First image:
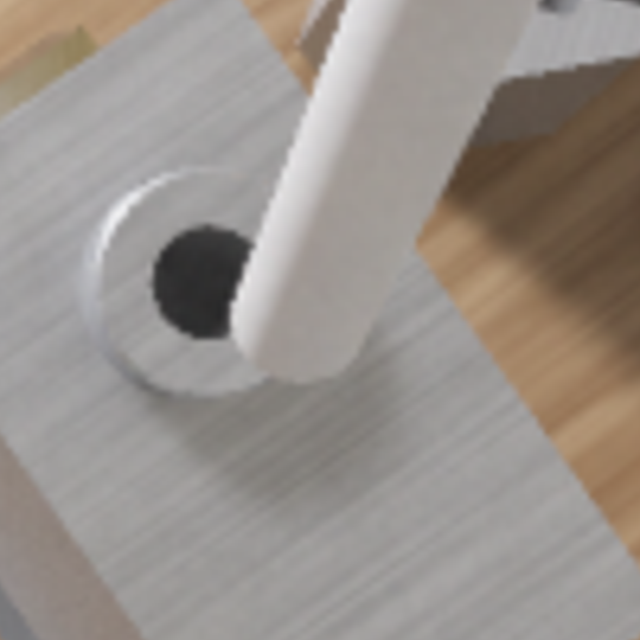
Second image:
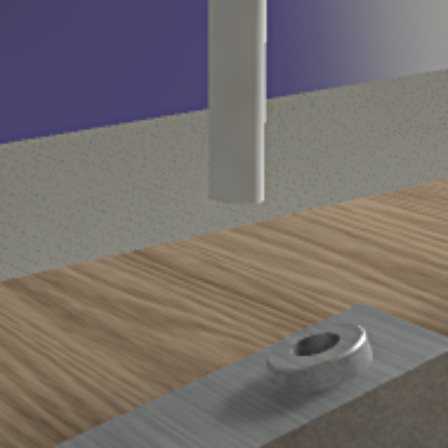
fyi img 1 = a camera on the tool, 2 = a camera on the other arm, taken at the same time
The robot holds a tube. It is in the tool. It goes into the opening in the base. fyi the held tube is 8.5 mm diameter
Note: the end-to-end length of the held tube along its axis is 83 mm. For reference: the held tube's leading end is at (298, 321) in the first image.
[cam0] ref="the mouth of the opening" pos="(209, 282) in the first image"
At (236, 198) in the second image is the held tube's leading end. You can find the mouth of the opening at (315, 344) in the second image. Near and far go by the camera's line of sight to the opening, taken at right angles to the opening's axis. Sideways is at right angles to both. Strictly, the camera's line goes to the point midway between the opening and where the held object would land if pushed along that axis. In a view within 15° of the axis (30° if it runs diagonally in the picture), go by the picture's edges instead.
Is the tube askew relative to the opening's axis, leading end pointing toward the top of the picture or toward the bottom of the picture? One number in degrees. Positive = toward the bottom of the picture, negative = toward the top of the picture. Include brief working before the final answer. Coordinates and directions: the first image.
Leading end at (298, 321)
30 mm back along its center line: (389, 117)
If it were straight, that would be at (463, 288)
The difference has a component of 184.1 px toward the top of the picture
At about 18.37 px/mm, that's 184.1 / 18.37 = 10.0 mm
Its tail end leans asin(10.0 / 30) = 19° that way, so its leading end points toward the bottom of the picture
Answer: 19
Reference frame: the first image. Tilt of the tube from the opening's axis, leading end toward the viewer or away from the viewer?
Away
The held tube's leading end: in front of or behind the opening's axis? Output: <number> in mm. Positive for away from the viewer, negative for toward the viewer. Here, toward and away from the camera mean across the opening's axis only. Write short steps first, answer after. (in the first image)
The first image: leading end at (298, 321), opening at (209, 282)
The second image: leading end at (236, 198), opening at (315, 344)
Let g be the gap along the axis, d the offset away from the first image's camera, and s the offset downward in the first image
s ≈ 4.1 mm
In the first image it looks 4.8 mm out along the axis: 0.27 g + 0.96 d - 0.04 s = 4.8
In the second image it looks 26.3 mm out along the axis: 0.92 g - 0.38 d = 26.3
Solving: g = 27.5 mm, d = -2.6 mm
Answer: -2.6
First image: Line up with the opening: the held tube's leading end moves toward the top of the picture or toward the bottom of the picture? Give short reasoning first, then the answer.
Leading end at (298, 321), opening at (209, 282)
Gap along the axis ≈ 27.4 mm
Pushed straight in, it lands at (190, 343)
Its miss has a component of 54.5 px toward the bottom of the picture
Scale that way ≈ 13.25 px/mm
Offset = 54.5 / 13.25 = 4.1 mm
Answer: Up
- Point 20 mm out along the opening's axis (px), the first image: (286, 261)
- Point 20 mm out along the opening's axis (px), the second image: (277, 237)
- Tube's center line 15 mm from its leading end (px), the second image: (236, 104)
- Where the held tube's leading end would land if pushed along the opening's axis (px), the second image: (290, 346)
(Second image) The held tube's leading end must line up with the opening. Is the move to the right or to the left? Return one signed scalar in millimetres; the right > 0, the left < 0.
4.1
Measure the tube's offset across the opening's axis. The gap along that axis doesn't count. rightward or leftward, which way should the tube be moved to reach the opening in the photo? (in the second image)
rightward
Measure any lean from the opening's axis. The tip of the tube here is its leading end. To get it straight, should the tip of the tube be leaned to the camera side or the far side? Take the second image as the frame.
Lean it 2° to the far side.
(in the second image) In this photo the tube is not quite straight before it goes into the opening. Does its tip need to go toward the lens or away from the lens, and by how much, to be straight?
Away from the lens, 2°
